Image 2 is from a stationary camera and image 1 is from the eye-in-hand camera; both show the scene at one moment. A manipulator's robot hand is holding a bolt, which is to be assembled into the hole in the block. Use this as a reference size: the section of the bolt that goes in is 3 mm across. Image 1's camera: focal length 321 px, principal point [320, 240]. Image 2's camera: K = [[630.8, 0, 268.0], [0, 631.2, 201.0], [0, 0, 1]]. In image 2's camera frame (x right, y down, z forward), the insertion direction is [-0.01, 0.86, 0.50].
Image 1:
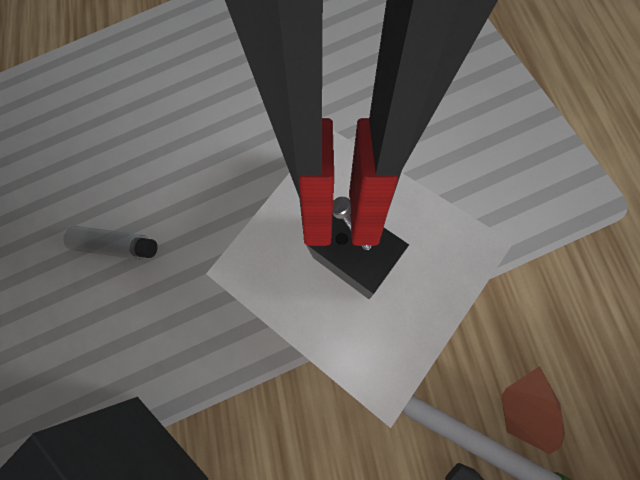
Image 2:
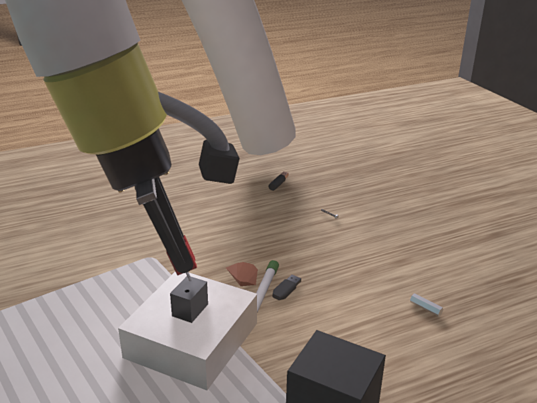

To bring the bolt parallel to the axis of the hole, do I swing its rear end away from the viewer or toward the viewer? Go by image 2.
Away
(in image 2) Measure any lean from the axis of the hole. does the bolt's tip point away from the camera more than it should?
yes
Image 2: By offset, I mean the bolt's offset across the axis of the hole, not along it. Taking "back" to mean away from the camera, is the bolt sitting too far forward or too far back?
too far back
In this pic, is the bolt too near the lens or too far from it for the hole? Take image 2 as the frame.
Too far
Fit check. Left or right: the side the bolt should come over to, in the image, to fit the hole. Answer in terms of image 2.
Left
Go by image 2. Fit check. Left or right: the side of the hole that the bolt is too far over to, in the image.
Right
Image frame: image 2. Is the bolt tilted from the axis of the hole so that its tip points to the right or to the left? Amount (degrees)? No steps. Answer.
Right, 12°
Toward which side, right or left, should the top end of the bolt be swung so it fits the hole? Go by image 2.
right
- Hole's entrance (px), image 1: [341, 238]
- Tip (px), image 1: [367, 246]
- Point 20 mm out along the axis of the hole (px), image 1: [340, 221]
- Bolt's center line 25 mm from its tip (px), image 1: [340, 205]
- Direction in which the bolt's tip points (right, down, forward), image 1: [0.40, 0.44, 0.80]
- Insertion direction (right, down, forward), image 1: [0.09, 0.25, 0.97]
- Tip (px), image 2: [190, 279]
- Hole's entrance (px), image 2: [187, 291]
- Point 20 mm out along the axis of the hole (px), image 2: [185, 272]
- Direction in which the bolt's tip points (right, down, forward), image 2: [0.14, 0.62, 0.78]
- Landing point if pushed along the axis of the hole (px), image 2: [190, 284]
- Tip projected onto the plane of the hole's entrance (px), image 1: [366, 249]
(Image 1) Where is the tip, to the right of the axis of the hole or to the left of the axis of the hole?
Right
